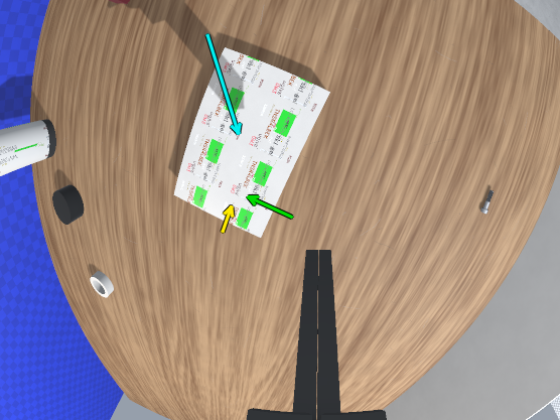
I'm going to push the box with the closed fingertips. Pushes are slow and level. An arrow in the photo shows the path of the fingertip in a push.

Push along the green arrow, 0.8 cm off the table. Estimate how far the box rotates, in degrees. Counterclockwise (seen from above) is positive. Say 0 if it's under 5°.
-19
